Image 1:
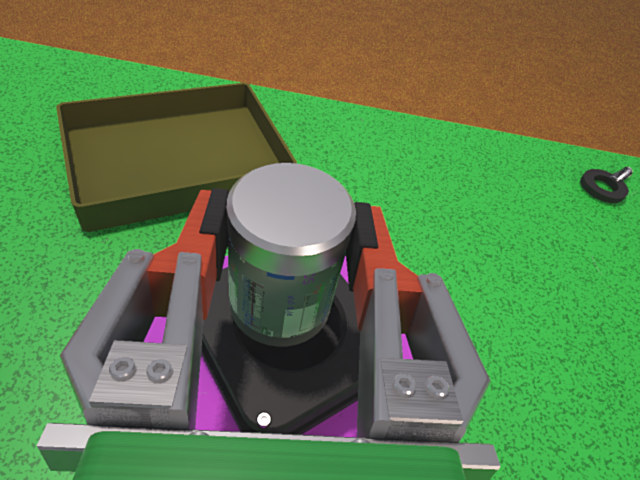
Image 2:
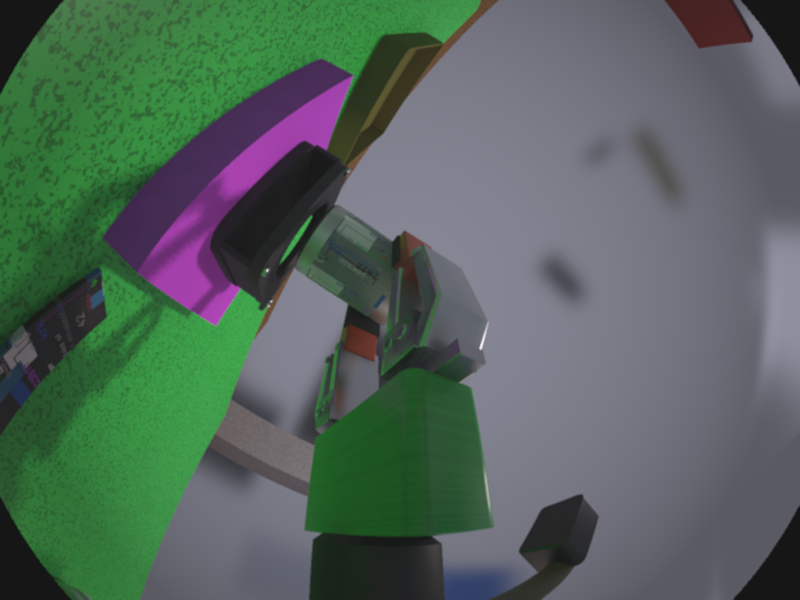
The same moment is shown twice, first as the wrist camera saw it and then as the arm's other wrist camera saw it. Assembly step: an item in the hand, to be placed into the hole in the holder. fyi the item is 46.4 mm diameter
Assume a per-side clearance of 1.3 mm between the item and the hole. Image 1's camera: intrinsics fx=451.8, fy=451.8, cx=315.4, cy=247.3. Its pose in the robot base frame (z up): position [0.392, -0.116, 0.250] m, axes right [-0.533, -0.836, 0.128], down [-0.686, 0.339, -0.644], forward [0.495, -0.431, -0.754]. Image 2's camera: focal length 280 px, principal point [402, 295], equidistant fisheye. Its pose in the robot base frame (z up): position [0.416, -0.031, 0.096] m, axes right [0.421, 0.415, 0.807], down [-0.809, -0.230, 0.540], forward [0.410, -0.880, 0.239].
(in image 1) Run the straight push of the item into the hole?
Not yet. Move the item 5.9 mm right and 5.1 mm towards the camera. Then slide it straight in.
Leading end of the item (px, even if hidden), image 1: [280, 303]
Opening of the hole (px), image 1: [290, 319]
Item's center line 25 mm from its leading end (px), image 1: [284, 271]
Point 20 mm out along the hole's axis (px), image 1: [294, 295]
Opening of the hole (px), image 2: [301, 242]
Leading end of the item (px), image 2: [314, 235]
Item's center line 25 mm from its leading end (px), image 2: [348, 258]
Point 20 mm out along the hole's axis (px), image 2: [328, 260]
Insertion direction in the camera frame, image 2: [-0.81, -0.54, -0.24]
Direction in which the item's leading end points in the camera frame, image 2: [-0.81, -0.54, -0.24]
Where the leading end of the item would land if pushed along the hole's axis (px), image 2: [309, 231]
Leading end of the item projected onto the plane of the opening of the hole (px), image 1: [279, 308]

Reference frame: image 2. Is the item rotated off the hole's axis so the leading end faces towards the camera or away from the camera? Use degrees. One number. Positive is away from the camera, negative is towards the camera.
0.0

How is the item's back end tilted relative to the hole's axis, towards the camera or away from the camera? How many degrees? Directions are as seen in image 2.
0.0 degrees
